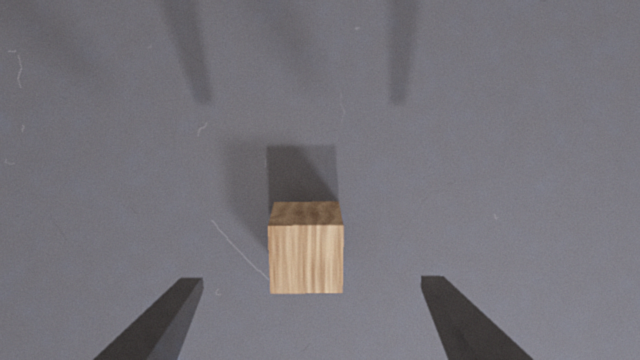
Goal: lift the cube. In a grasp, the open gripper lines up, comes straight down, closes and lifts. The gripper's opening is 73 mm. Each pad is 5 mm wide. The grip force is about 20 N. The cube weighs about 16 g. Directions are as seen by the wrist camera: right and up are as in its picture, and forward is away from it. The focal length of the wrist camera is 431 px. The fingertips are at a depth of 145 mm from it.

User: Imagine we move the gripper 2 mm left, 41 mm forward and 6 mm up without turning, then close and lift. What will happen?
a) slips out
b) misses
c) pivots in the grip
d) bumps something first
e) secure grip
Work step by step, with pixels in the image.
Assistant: Open fingertips: (223, 246) and (393, 245)
Their height above the table: 20 mm
Way in: clear.
The fingers overlap it by 11 mm from their tips.
Width at the pads: 29 mm
Once gripped, the pads press on it head-on.
Weight: about 16 g
Center of mass: (306, 244), 2 mm horizontally from the middle of where it's gripped
The pads can hold that.
Answer: e

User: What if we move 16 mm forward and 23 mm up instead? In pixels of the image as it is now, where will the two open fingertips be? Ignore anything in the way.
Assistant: (215, 210) and (410, 209)

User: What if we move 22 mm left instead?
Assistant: (136, 282) and (354, 281)

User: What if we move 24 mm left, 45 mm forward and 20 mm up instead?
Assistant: (177, 213) and (343, 212)
